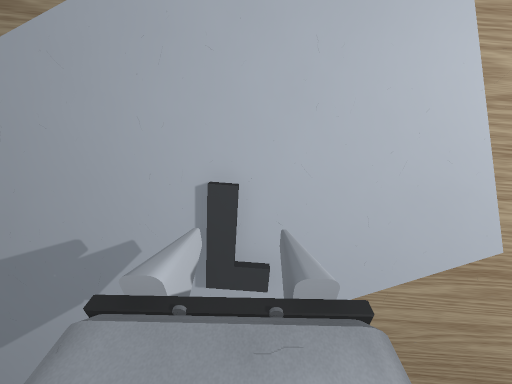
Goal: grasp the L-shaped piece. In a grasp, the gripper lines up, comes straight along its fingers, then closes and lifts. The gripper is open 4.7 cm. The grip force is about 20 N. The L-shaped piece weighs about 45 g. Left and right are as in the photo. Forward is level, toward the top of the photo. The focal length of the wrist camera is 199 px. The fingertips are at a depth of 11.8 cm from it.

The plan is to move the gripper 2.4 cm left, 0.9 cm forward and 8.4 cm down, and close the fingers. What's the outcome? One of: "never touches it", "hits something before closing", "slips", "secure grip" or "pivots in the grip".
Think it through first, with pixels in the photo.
Open fingertips: [199, 188] and [247, 189]
Their height above the table: 0.8 cm
Way in: clear.
The fingers overlap it by 0.5 cm from their tips.
Width at the pads: 3.0 cm
Once gripped, the pads press on it head-on.
Weight: about 45 g
Center of mass: [229, 248]
The pads can hold that.
Answer: secure grip
